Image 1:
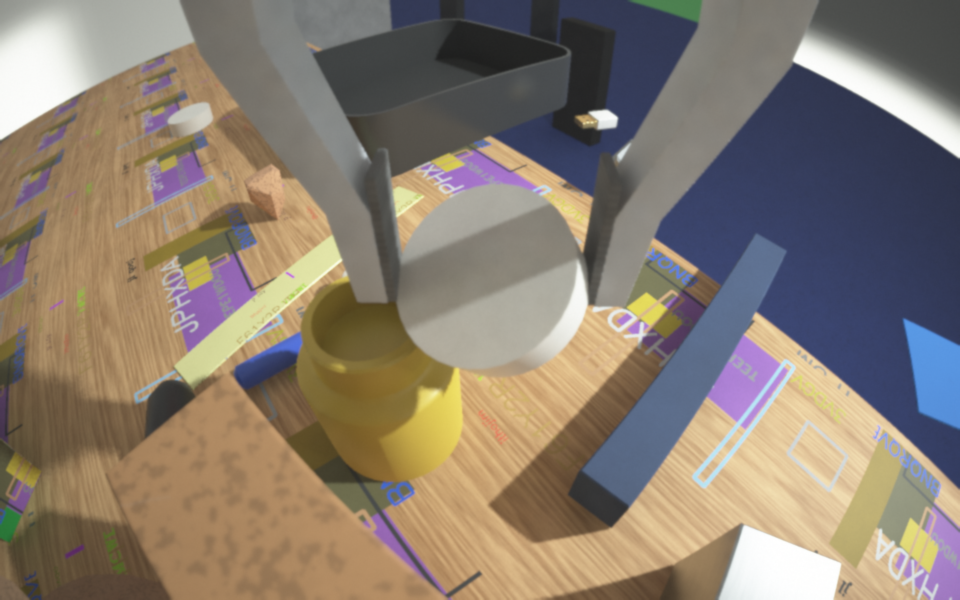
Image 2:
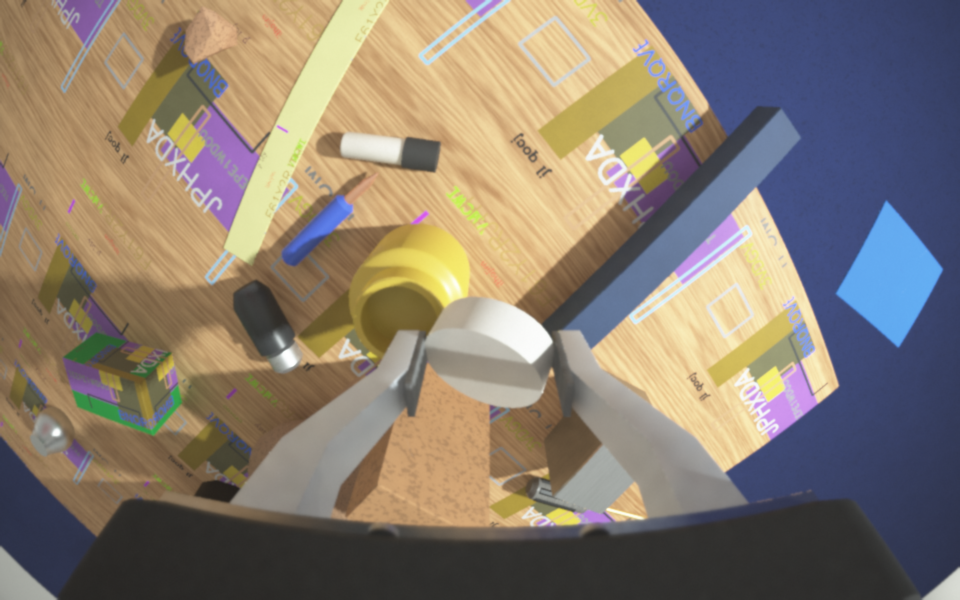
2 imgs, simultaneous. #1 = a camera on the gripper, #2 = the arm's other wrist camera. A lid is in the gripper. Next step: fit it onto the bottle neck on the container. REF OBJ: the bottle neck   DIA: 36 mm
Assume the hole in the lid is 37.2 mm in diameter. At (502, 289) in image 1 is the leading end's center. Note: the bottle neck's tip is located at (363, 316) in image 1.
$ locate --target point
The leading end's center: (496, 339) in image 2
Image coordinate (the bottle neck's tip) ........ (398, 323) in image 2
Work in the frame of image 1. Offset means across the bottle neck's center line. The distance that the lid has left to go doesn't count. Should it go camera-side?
No.
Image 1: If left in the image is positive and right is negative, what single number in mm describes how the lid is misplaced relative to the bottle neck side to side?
-35.3 mm
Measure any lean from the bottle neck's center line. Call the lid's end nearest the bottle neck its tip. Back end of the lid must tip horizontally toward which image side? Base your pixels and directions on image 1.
Right
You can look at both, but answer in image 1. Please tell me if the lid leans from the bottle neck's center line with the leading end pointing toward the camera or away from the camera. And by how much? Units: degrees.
22° away
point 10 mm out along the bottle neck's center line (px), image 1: (356, 289)
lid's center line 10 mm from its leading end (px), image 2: (485, 362)
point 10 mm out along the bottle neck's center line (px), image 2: (393, 335)
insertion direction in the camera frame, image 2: [0.00, -0.37, 0.93]
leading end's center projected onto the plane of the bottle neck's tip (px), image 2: (496, 325)
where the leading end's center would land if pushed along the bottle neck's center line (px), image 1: (500, 321)
